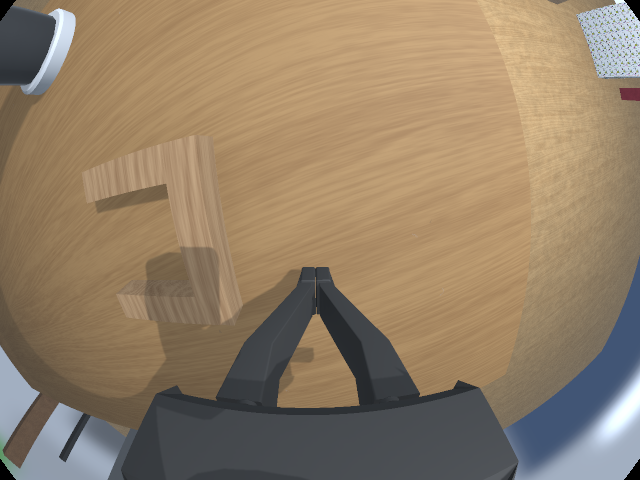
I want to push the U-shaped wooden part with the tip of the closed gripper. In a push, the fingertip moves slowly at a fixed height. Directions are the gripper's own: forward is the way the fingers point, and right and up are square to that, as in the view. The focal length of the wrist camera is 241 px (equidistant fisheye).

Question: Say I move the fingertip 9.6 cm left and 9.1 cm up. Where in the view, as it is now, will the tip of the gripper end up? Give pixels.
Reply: (146, 137)

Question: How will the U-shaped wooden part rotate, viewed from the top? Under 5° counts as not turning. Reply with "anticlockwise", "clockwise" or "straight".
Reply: anticlockwise
